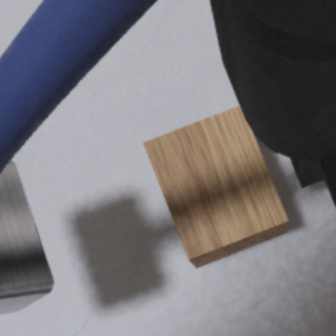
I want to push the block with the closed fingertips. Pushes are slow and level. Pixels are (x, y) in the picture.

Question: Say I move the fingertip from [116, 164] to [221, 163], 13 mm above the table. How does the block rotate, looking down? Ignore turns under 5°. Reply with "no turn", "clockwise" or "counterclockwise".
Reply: clockwise
